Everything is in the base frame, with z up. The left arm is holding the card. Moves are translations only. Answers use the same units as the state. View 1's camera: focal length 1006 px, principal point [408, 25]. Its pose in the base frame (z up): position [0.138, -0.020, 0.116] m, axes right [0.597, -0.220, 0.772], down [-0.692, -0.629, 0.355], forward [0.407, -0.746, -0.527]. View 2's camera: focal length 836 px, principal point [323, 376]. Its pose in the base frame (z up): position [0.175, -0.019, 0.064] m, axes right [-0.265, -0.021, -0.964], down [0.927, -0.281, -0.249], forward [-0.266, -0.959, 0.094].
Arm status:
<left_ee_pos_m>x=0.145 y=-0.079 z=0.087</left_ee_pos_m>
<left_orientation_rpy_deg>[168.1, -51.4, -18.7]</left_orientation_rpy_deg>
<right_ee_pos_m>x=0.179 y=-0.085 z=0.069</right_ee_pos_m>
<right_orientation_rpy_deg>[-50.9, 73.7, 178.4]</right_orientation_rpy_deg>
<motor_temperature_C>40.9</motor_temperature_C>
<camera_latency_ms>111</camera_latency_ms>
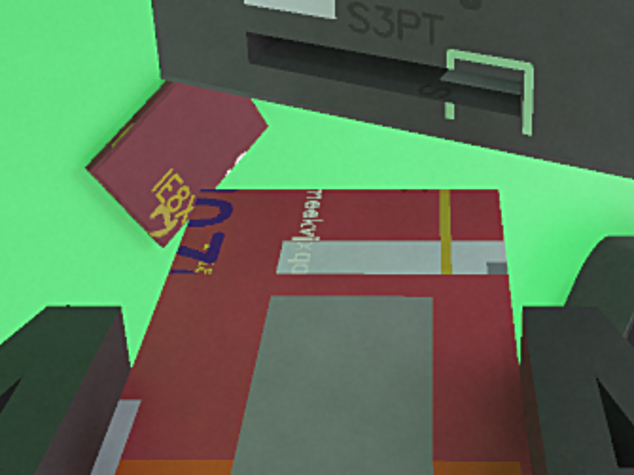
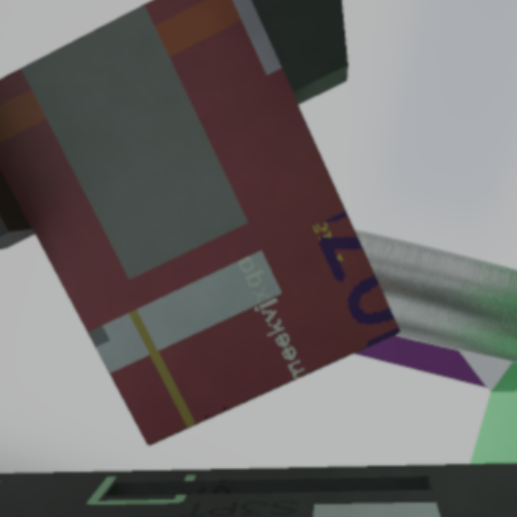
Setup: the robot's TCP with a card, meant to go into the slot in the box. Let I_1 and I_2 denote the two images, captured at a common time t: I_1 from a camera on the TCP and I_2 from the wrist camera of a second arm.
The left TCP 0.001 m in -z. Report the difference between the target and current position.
x=0.000 y=0.000 z=-0.001

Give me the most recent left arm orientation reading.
[168.1, -51.4, -18.7]
